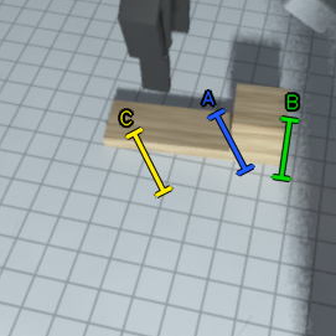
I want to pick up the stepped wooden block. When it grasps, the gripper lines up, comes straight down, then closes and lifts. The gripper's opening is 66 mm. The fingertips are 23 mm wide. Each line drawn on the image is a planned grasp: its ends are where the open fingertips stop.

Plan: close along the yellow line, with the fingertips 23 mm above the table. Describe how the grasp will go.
The fingers miss it, and close on air.
